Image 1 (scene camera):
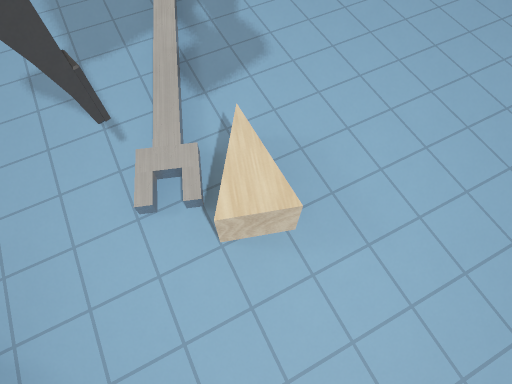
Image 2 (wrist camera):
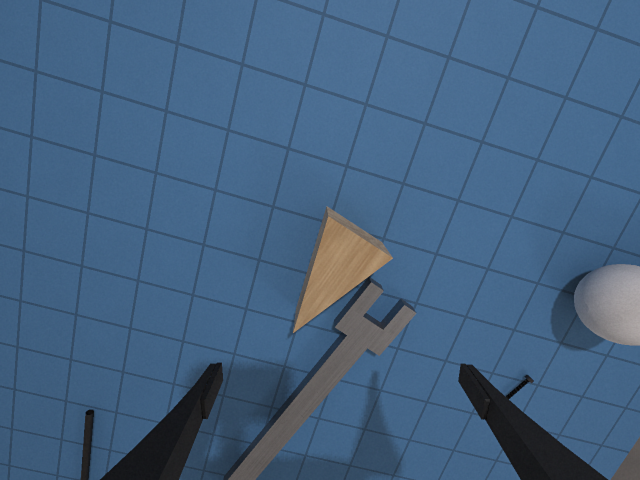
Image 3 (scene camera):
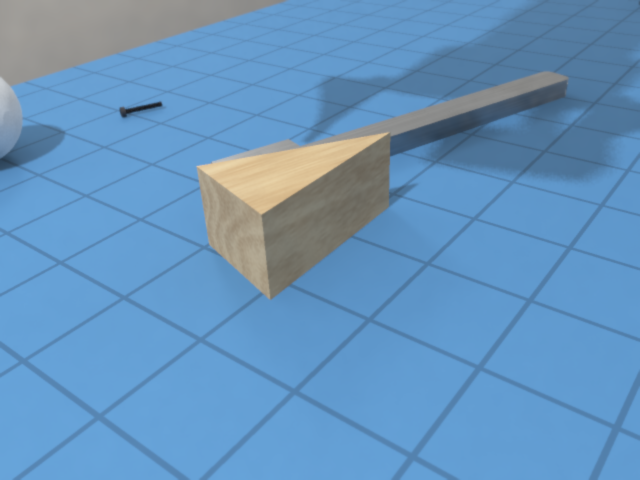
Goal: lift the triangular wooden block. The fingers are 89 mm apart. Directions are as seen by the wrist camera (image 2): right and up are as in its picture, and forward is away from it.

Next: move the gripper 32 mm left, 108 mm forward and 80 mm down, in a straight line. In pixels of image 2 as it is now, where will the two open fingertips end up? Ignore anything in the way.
(222, 424) and (349, 424)

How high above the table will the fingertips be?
12 mm

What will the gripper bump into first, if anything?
Nothing

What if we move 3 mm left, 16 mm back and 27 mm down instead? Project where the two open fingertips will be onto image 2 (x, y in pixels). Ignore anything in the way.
(200, 472) and (470, 472)

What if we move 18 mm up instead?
(222, 323) and (458, 324)

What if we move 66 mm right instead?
(398, 370) and (633, 371)

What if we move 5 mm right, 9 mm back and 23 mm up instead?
(229, 315) and (484, 316)

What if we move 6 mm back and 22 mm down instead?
(218, 438) and (465, 438)

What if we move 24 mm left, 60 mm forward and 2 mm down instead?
(211, 331) and (371, 332)

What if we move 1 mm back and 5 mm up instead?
(222, 359) and (459, 360)
